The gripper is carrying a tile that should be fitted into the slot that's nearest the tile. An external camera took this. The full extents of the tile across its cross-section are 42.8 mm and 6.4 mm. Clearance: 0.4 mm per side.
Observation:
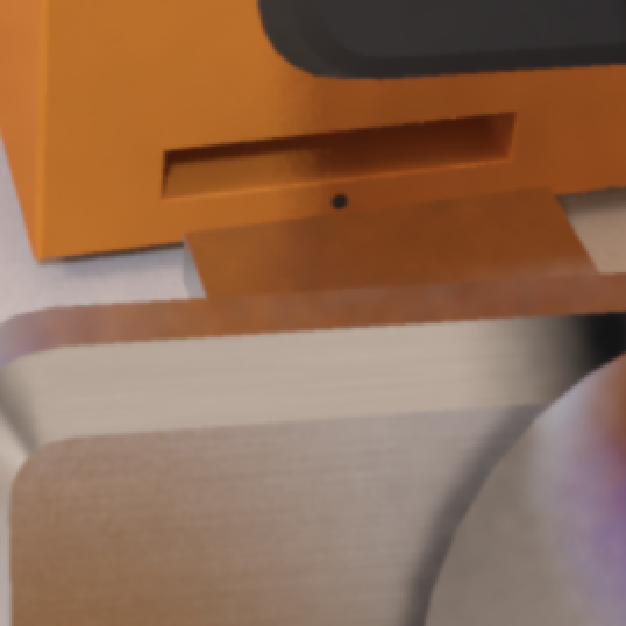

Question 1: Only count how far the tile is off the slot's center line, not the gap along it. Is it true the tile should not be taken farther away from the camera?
No

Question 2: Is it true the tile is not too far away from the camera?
Yes

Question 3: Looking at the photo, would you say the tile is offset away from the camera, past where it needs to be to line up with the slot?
No

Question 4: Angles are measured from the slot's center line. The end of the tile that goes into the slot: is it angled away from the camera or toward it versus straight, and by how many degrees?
Away from the camera, 2°

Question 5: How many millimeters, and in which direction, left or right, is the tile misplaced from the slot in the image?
1.1 mm, left

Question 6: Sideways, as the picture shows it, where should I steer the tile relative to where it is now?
Further right
